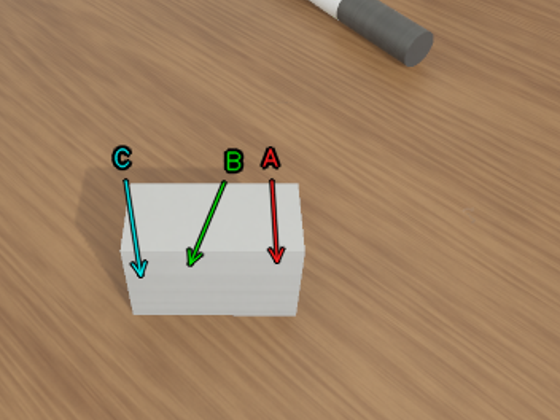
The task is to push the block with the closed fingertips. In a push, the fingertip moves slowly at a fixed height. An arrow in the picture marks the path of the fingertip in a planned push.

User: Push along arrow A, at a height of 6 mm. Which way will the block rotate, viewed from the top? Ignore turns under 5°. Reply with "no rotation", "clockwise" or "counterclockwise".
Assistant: clockwise
